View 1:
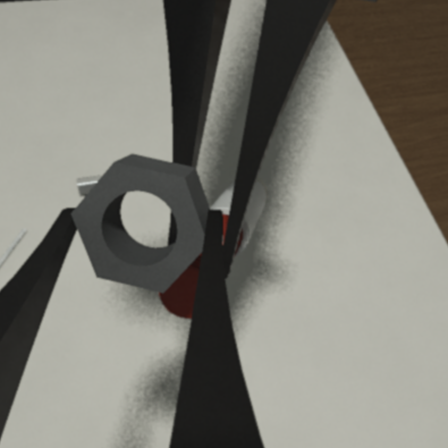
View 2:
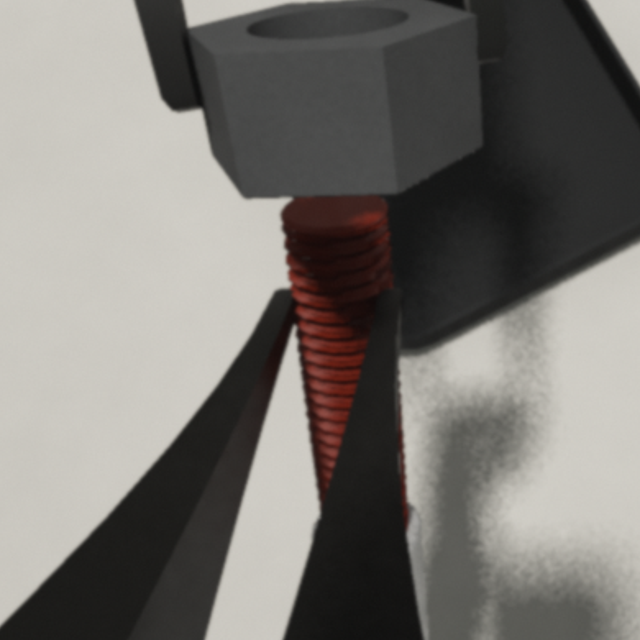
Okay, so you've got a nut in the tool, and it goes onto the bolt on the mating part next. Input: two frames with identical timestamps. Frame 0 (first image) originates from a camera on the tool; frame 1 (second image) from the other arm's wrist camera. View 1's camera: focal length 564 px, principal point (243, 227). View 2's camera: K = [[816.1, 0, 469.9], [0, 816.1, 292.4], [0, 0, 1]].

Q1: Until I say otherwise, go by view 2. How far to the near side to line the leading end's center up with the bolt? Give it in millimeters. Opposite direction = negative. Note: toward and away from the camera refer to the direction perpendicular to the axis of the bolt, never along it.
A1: -32.3
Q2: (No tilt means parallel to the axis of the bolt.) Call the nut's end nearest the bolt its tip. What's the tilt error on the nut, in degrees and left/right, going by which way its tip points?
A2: 2.3° right
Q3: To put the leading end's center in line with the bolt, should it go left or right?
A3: Left
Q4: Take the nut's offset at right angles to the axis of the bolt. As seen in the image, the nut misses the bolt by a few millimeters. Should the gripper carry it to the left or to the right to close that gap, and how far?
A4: To the left, 2.7 mm
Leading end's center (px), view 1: (154, 214)
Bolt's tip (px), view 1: (185, 293)
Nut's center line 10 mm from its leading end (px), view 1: (146, 222)
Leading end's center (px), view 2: (345, 152)
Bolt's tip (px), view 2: (333, 206)
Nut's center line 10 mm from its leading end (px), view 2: (335, 78)
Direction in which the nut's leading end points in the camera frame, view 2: [0.05, 0.87, 0.48]
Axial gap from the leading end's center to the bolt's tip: 20.9 mm
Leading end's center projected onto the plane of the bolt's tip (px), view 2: (358, 288)
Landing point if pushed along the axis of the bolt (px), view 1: (172, 199)
